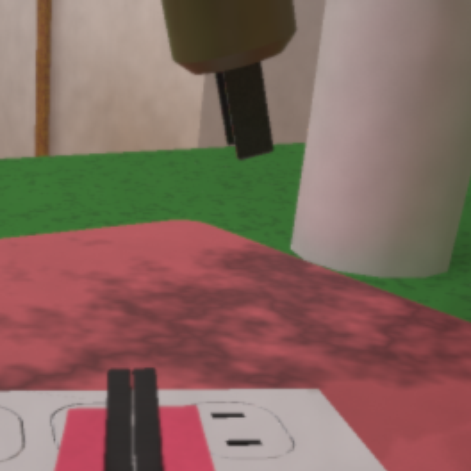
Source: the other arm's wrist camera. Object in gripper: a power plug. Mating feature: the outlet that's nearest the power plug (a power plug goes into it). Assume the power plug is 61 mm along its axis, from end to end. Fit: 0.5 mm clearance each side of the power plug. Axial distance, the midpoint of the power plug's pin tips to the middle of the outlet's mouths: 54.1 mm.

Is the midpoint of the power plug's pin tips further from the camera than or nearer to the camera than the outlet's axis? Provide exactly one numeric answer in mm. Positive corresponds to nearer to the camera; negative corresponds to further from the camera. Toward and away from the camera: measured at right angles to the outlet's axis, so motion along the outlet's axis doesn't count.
-3.3
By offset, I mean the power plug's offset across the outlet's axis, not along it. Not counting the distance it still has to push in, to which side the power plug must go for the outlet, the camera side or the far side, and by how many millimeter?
To the camera side, 3.3 mm.
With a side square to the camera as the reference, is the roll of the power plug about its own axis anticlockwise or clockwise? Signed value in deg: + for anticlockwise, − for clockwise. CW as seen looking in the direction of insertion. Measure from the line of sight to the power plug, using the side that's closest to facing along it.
7
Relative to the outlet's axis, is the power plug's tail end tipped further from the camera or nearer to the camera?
Nearer
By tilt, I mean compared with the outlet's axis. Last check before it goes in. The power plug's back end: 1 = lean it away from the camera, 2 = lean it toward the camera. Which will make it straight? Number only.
1
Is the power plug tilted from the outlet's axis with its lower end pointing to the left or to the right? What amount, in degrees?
16 deg right
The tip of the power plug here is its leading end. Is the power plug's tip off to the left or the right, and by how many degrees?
The right, 16°
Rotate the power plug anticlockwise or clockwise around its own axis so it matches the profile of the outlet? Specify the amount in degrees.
7 deg anticlockwise
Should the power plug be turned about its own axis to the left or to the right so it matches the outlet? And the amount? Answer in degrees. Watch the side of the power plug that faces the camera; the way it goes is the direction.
7 deg right
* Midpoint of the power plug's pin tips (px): (249, 148)
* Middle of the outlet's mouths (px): (235, 428)
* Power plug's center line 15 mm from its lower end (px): (235, 59)
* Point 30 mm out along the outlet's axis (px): (255, 286)
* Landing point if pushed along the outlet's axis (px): (216, 419)
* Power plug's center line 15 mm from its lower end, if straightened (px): (261, 56)
